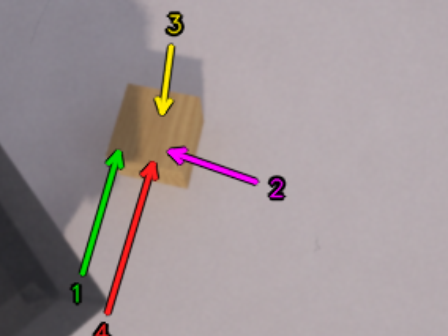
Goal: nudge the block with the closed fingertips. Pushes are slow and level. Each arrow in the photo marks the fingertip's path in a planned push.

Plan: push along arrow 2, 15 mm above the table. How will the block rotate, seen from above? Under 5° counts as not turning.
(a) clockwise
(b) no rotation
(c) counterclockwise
a
